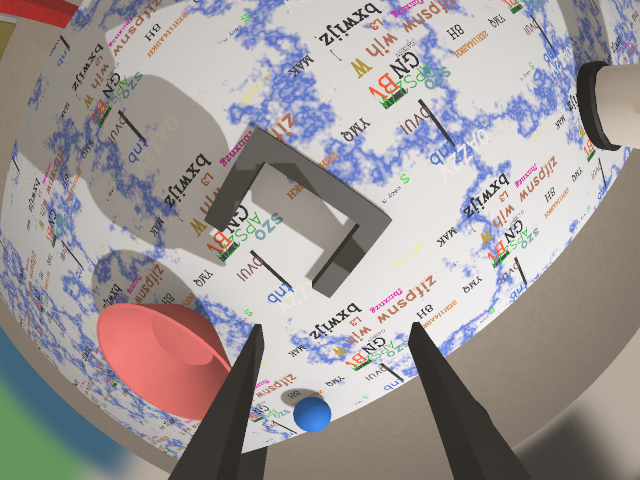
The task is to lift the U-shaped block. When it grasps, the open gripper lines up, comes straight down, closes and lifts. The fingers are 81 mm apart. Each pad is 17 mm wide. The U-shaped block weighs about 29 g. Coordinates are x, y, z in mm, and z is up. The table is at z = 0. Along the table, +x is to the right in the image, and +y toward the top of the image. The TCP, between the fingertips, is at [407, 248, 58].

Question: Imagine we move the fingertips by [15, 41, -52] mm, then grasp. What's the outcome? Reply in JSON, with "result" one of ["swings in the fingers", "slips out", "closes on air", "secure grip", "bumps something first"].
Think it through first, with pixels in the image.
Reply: Open fingertips: [295, 232] and [416, 232]
Their height above the table: 6 mm
Way in: clear.
The fingers overlap it by 4 mm from their tips.
Width at the pads: 29 mm
Once gripped, the pads press on it head-on.
Weight: about 29 g
Center of mass: [303, 205], 43 mm horizontally from the middle of where it's gripped
The pads can hold that.
Answer: {"result": "secure grip"}
